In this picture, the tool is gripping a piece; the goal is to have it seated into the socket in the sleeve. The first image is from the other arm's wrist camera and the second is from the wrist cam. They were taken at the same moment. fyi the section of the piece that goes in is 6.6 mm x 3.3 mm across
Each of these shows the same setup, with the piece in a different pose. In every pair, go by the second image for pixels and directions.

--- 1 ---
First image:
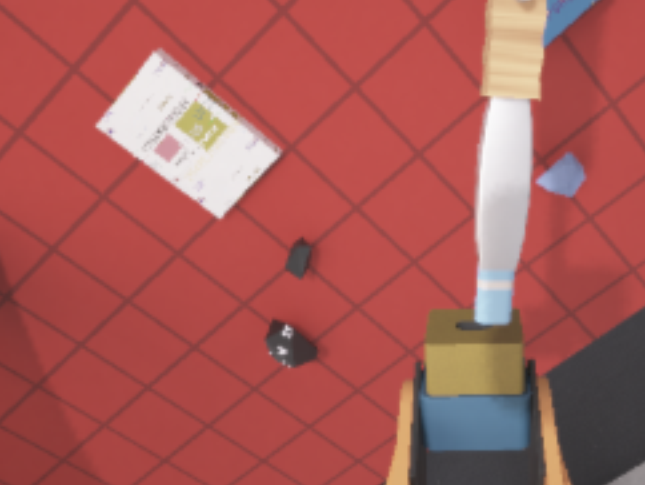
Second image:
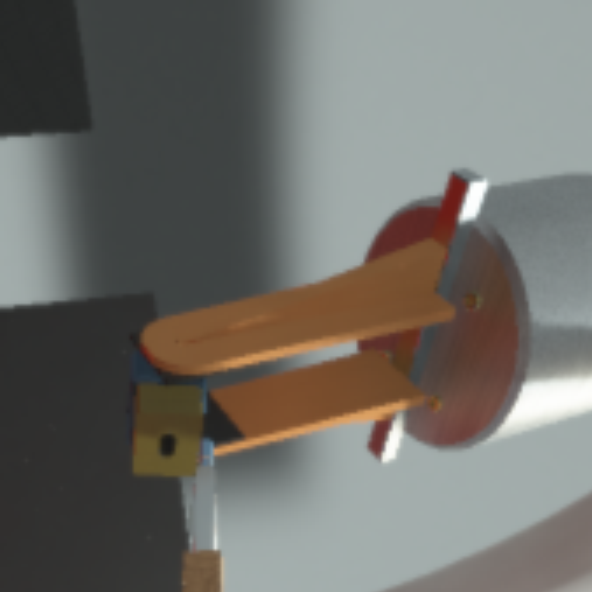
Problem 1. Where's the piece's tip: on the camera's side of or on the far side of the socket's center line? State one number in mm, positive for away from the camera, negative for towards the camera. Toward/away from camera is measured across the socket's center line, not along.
-2
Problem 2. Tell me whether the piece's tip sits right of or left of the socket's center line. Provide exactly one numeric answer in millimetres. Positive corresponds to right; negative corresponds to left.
9
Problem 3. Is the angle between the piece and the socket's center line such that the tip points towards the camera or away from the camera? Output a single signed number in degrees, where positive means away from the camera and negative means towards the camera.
5

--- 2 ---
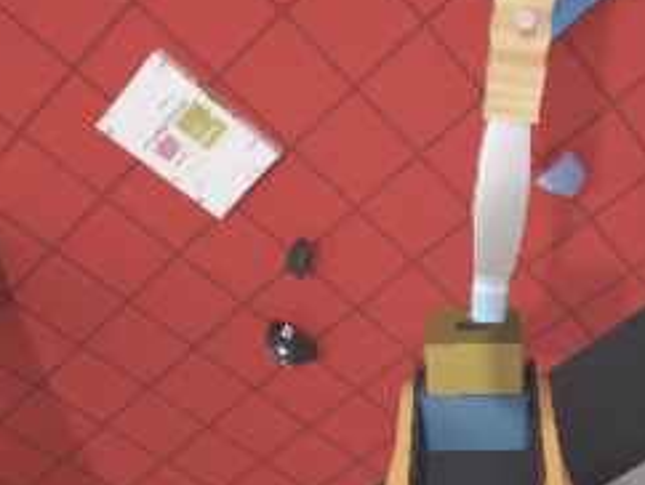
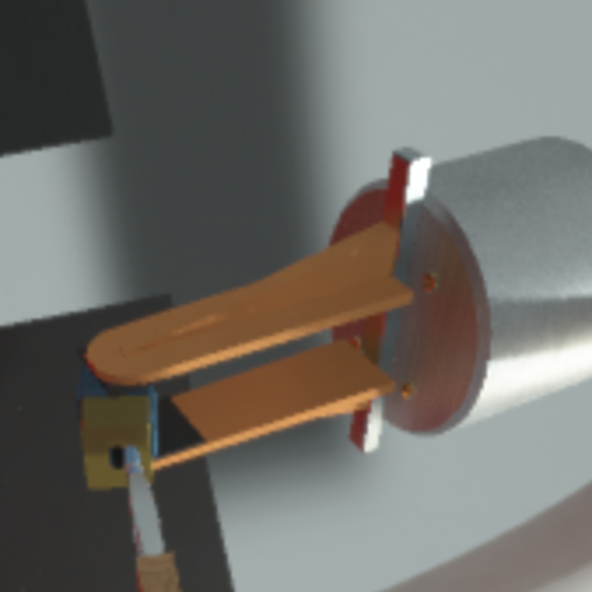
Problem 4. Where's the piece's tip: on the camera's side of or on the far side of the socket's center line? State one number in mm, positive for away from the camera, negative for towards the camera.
-3
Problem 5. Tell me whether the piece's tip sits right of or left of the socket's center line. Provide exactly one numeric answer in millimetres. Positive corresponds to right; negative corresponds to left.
3
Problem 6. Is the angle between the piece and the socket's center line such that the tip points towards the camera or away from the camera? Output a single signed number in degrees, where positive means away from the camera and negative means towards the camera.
6
